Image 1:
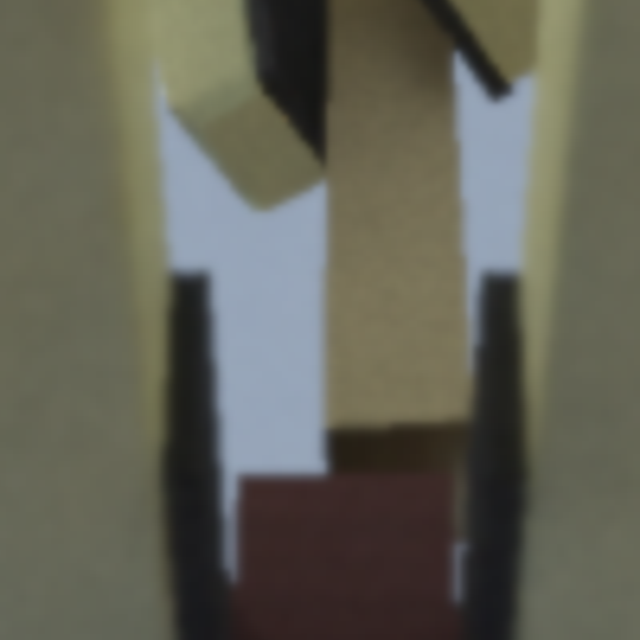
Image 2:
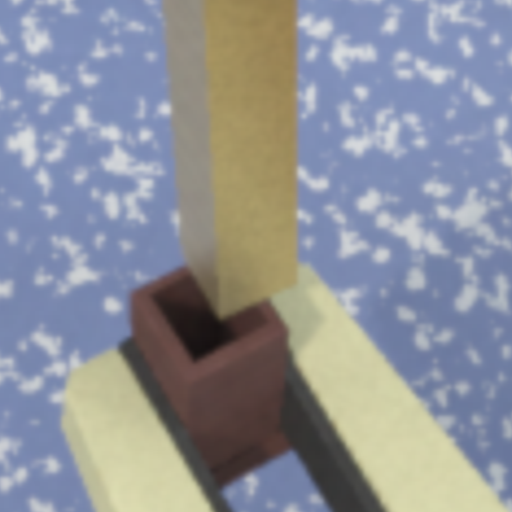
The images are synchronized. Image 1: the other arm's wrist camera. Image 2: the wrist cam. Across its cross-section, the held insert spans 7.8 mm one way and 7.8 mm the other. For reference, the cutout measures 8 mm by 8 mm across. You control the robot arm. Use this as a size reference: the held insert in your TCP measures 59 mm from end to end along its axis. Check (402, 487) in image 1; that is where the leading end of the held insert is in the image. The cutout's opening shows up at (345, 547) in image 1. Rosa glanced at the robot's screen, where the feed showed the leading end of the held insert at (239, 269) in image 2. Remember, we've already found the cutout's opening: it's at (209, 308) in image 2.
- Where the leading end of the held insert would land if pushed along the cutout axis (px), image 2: (237, 294)
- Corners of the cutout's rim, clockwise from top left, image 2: (149, 294), (224, 256), (270, 323), (193, 363)
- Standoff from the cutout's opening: 4.5 mm
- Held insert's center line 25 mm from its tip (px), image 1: (397, 240)
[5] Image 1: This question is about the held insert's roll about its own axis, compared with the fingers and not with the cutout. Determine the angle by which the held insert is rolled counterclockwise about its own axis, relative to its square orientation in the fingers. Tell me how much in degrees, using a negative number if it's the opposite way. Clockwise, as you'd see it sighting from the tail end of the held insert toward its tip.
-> 26
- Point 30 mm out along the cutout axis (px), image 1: (345, 189)
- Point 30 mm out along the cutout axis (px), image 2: (218, 119)
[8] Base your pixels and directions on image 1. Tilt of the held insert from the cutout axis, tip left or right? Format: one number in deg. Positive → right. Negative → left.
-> 0
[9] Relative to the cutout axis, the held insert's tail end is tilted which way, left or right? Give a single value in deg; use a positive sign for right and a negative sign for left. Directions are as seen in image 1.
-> 0
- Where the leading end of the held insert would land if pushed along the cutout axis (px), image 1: (403, 547)
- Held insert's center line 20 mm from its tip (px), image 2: (233, 122)
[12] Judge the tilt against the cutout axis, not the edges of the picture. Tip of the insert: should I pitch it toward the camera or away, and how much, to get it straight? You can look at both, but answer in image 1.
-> Away, 7°
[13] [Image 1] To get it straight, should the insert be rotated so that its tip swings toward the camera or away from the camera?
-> Away from the camera
